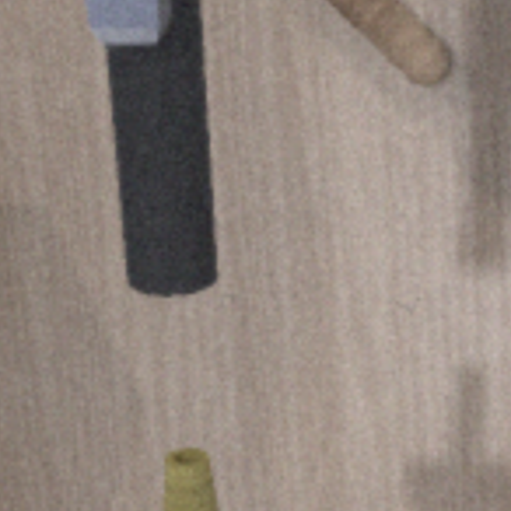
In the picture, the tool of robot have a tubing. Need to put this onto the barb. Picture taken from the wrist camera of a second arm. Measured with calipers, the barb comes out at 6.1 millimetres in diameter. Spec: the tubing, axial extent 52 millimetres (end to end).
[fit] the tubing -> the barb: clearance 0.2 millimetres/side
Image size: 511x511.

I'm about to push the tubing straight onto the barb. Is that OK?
Yes. It's lined up and straight, so slide it straight on.
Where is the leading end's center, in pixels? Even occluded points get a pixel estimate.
(173, 281)
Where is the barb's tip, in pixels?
(186, 457)
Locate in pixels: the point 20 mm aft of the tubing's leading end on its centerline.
(157, 84)
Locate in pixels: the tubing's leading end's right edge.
(218, 278)
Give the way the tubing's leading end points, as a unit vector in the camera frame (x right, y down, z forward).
[0.01, 0.87, 0.48]
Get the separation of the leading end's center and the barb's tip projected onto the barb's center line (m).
0.020 m
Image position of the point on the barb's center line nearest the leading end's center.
(173, 281)
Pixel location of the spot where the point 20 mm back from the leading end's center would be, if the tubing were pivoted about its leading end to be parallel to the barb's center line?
(157, 84)
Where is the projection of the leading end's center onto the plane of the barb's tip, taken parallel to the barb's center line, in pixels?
(186, 457)
